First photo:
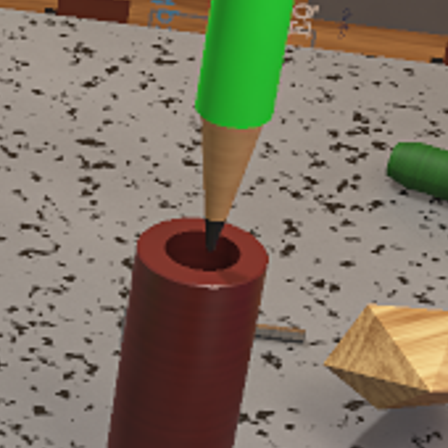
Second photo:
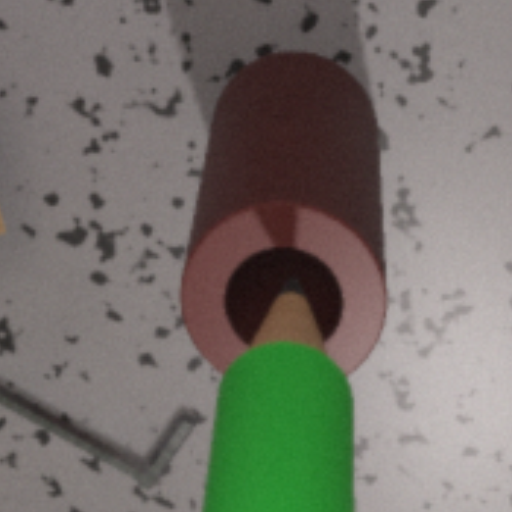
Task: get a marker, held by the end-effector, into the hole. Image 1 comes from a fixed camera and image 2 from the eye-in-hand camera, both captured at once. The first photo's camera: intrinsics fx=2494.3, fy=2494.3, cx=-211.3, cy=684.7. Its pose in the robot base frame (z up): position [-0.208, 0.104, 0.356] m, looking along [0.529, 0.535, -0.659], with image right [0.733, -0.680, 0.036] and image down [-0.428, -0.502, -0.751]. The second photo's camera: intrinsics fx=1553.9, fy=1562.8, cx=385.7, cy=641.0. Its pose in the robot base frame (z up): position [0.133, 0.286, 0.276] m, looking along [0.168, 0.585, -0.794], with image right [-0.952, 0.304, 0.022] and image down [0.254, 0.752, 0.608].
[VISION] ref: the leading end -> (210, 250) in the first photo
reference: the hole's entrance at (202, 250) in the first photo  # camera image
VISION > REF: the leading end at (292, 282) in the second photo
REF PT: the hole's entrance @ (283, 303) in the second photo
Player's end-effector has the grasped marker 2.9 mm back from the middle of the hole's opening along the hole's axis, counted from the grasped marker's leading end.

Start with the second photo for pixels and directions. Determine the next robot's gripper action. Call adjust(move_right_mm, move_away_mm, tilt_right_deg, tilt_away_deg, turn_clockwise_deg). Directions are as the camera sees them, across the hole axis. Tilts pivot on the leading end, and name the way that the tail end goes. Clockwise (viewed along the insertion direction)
adjust(-1.0, 4.4, 0, 0, 0)
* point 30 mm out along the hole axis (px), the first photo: (224, 121)
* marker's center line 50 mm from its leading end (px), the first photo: (248, 25)
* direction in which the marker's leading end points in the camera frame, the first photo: [-0.04, 0.75, 0.66]
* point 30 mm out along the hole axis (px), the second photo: (276, 415)
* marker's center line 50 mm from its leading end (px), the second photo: (280, 488)
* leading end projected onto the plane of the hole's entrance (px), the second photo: (293, 273)
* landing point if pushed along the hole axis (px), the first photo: (207, 262)
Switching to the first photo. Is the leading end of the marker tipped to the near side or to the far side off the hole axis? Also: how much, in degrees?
0°
